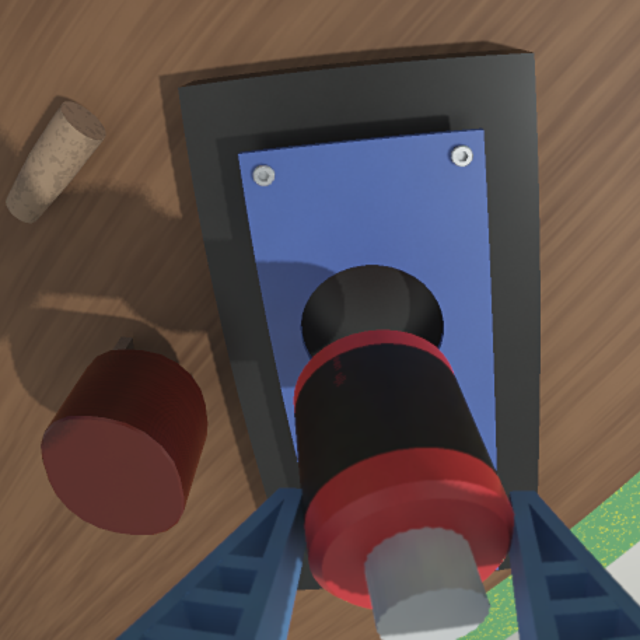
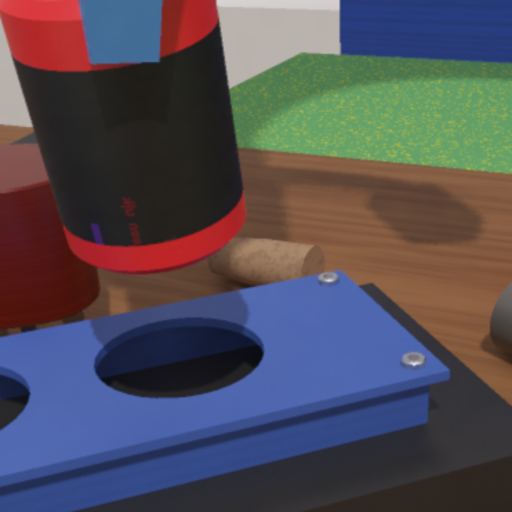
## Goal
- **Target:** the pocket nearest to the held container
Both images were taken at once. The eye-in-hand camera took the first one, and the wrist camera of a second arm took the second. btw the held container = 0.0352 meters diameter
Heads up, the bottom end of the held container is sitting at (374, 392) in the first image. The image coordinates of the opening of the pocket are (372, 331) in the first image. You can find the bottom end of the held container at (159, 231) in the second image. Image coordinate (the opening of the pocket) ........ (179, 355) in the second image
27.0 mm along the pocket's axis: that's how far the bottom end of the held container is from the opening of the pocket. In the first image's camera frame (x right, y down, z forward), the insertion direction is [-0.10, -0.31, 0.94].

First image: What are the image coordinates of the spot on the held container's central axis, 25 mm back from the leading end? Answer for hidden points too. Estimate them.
(394, 473)
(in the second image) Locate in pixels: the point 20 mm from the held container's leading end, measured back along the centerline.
(136, 129)
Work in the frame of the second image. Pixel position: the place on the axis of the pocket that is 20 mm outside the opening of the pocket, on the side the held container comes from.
(167, 265)
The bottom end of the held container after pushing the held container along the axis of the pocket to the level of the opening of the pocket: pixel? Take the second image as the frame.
(176, 355)
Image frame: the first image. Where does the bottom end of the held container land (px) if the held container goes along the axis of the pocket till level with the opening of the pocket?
(372, 333)
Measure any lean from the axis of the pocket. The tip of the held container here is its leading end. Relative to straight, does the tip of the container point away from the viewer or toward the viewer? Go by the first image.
toward
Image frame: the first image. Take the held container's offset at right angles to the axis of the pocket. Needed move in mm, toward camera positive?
0.6 mm
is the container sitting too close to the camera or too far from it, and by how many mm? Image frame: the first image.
too far from the camera, 0.6 mm
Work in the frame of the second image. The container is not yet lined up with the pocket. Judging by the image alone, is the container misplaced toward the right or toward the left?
Toward the left
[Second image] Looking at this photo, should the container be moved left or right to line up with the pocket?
It should be moved right.
